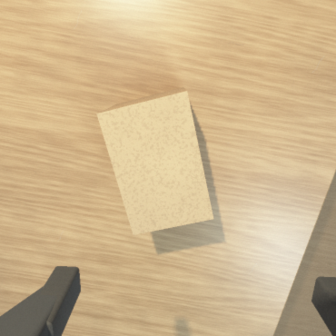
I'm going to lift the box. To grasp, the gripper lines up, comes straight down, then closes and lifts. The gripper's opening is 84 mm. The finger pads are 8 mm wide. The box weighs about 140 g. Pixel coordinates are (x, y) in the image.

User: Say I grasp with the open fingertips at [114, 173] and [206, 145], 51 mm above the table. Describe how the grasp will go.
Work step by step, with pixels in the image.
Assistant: Way in: clear.
The fingers overlap it by 34 mm from their tips.
Width at the pads: 66 mm
Once gripped, the pads press on it about 5° from head-on.
Weight: about 140 g
Center of mass: [160, 155], 2 mm horizontally from the middle of where it's gripped
The pads can hold that.
Answer: It's held firmly, and lifts cleanly.
